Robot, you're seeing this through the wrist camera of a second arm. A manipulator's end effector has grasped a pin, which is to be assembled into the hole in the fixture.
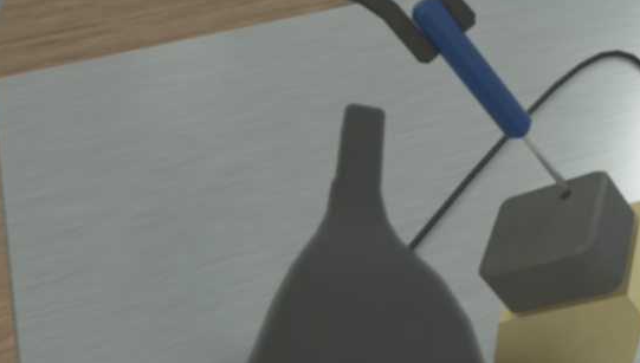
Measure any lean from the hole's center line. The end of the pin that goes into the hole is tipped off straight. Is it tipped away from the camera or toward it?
toward

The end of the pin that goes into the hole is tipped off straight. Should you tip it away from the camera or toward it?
away

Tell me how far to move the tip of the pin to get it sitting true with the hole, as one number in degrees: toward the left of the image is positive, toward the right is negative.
1.8°

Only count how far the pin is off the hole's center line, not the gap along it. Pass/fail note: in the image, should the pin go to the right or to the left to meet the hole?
To the left
